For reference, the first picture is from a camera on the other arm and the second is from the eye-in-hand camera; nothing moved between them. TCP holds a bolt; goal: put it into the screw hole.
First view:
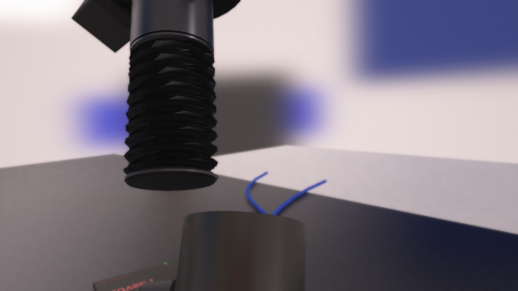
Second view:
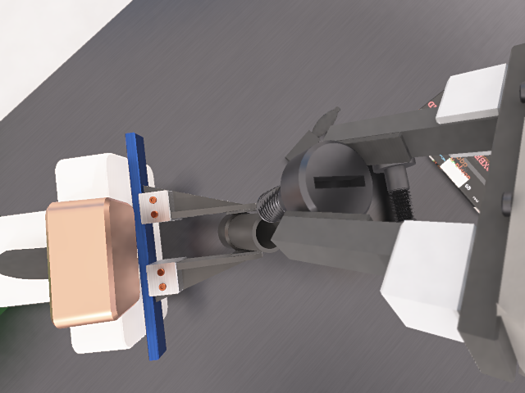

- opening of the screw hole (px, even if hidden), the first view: (245, 223)
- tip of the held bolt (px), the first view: (172, 183)
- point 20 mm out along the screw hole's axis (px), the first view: (252, 116)
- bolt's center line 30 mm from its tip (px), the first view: (173, 30)
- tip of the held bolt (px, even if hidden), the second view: (270, 207)
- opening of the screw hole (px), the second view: (270, 232)
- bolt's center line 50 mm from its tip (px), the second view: (329, 185)
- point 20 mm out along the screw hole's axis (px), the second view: (292, 233)
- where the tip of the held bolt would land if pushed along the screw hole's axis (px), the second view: (264, 207)
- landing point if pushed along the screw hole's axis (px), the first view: (167, 217)

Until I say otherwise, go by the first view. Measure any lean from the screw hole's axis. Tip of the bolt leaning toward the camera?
No

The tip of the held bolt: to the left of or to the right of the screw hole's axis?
left

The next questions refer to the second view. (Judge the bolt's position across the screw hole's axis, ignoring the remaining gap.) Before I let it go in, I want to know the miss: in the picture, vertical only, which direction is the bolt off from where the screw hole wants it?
Up

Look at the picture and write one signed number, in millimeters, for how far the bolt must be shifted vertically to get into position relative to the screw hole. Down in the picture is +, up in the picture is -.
+12.7 mm
